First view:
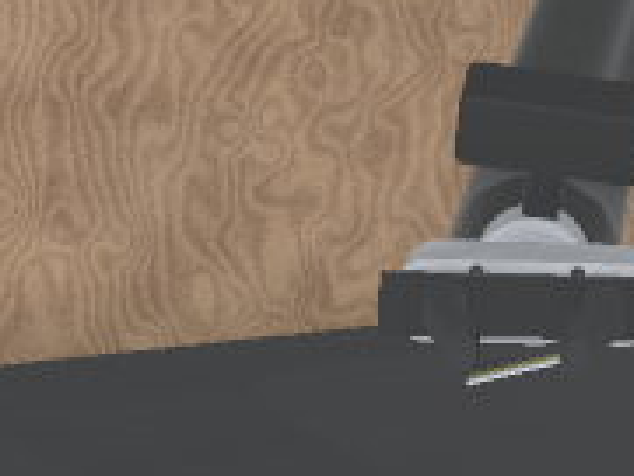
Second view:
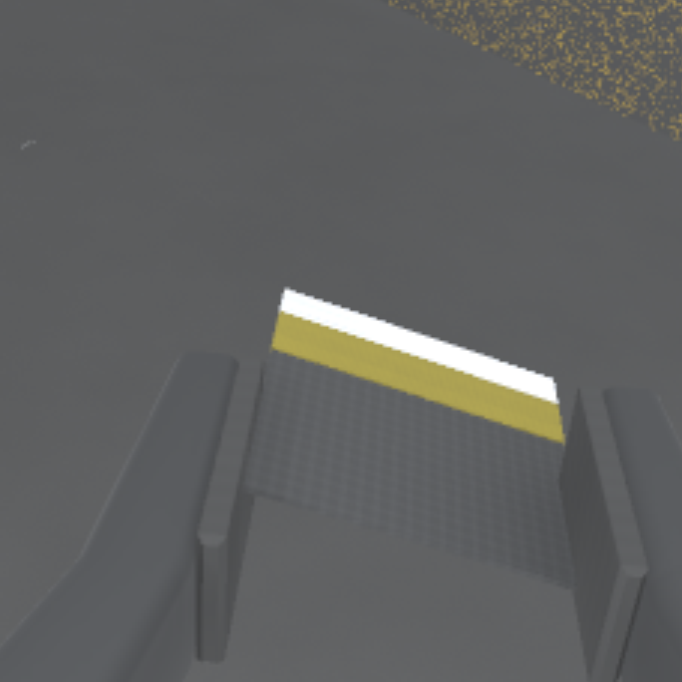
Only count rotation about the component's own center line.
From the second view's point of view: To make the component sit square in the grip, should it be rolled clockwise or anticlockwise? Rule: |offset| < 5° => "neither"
anticlockwise

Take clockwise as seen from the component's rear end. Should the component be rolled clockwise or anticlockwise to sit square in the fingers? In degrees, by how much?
15.4° anticlockwise

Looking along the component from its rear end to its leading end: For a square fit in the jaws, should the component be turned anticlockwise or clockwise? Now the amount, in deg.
15.4° anticlockwise

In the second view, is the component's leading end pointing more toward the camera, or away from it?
away
